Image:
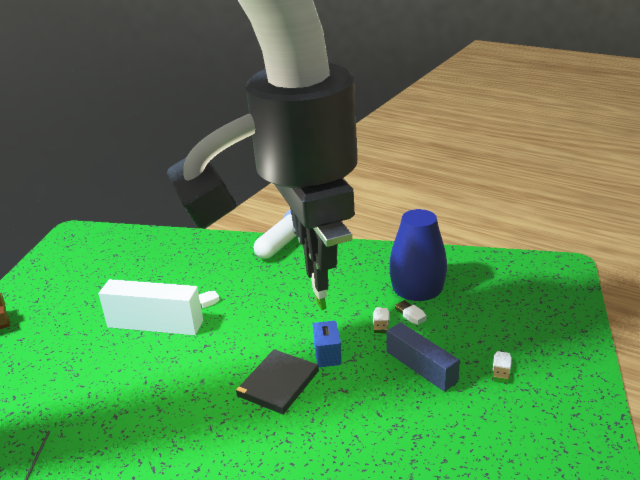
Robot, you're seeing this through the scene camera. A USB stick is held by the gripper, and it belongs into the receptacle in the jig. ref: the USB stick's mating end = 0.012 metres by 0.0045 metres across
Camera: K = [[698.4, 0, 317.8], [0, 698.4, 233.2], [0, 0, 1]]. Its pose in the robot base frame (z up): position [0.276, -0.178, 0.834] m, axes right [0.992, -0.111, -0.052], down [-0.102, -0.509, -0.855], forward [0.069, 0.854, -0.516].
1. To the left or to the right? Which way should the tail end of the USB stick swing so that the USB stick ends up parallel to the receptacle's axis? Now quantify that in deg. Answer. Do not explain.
Right, 3.6 deg

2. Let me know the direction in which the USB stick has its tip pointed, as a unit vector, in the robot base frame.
[0.06, -0.02, -1.00]

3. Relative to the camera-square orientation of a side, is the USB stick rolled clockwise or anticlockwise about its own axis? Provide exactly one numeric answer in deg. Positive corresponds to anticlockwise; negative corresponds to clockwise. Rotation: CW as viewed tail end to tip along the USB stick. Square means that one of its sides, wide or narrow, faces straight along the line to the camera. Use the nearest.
+15.5

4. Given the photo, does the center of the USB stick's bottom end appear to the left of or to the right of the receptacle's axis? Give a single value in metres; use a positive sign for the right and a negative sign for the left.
-0.002

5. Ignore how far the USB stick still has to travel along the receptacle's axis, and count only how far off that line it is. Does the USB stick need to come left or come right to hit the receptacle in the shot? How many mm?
Right, 2 mm

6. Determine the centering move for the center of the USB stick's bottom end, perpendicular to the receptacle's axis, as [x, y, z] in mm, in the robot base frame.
[1.9, -2.3, 0.0]

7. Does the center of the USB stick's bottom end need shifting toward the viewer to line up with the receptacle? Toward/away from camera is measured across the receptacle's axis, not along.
Yes

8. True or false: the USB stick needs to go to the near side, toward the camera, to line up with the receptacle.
True

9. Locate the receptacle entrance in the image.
[325, 330]

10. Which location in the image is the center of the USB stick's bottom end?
[321, 305]

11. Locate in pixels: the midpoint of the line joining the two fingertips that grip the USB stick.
[317, 281]

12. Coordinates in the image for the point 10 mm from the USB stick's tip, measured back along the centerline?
[320, 296]

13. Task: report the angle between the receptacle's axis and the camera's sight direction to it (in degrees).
51.0 deg

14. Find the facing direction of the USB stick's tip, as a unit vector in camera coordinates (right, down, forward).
[0.12, 0.86, 0.50]

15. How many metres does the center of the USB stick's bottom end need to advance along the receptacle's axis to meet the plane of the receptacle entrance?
0.025 m

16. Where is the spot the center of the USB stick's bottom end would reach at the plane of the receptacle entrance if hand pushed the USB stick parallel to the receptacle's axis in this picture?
[323, 329]
